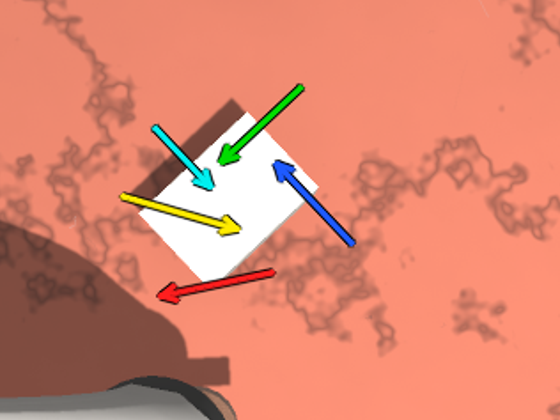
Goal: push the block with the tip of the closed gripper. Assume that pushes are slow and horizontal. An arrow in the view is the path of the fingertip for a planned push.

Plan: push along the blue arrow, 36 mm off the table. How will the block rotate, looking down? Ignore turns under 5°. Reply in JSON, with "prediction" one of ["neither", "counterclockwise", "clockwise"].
{"prediction": "counterclockwise"}
